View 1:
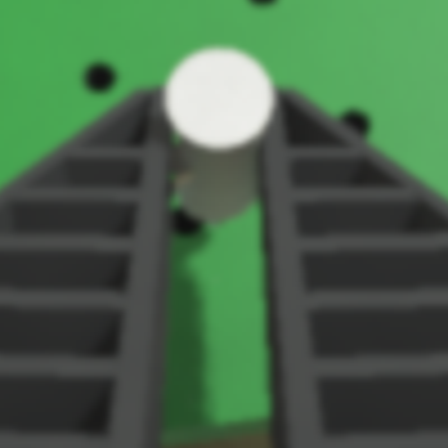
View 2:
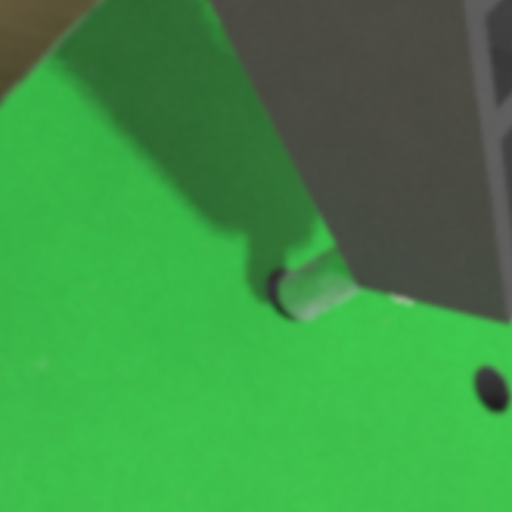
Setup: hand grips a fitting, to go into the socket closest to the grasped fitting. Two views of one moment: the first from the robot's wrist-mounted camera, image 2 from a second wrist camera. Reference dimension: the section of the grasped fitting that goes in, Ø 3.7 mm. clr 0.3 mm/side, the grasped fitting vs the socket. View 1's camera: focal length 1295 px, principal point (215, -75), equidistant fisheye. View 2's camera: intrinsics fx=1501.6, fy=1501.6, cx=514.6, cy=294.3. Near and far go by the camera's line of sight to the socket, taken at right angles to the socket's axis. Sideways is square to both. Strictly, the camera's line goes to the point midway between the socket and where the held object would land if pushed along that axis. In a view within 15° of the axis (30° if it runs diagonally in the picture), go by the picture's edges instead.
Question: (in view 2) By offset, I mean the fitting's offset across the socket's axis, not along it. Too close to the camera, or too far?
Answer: Too close.
